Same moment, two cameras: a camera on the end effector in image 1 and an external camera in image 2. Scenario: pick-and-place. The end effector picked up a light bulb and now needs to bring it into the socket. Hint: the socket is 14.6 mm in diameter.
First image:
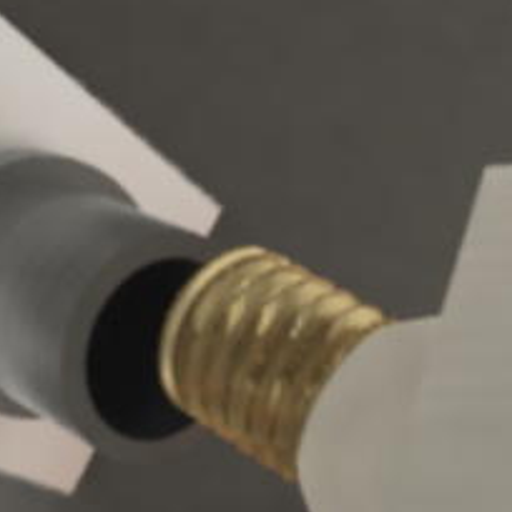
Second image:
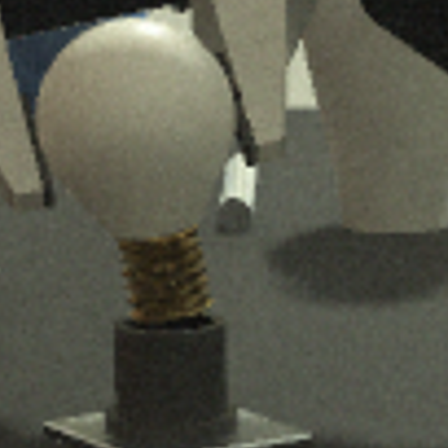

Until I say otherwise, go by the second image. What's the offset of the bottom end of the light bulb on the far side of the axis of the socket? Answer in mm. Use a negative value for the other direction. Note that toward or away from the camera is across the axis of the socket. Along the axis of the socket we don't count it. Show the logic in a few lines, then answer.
The second image: leading end at (172, 312), socket at (169, 322)
The first image: leading end at (223, 329), socket at (167, 353)
Let g be the gap along the axis, d the offset away from the second image's camera, and s the offset to the right in the second image
s ≈ 0.5 mm
In the second image it looks 1.6 mm out along the axis: 0.98 g + 0.21 d = 1.6
In the first image it looks -3.5 mm across the axis (down is positive): 0.83 d - 0.56 s = -3.5
Solving: g = 2.5 mm, d = -3.9 mm
Answer: -3.9

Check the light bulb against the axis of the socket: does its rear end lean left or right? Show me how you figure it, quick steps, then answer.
Leading end at (172, 312)
30 mm back along its center line: (138, 132)
If it were straight, that would be at (167, 129)
The difference has a component of 29.9 px left
At about 6.25 px/mm, that's 29.9 / 6.25 = 4.8 mm
Its rear end leans asin(4.8 / 30) = 9° that way, so its leading end points right
Answer: Left
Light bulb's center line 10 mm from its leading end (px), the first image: (322, 389)
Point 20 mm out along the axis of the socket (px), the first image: (365, 451)
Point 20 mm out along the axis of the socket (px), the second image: (166, 201)
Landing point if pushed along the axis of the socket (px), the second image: (172, 327)
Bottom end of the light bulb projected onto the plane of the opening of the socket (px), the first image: (202, 320)

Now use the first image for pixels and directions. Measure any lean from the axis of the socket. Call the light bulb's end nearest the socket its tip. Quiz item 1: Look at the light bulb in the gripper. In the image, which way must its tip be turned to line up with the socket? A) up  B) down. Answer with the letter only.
B
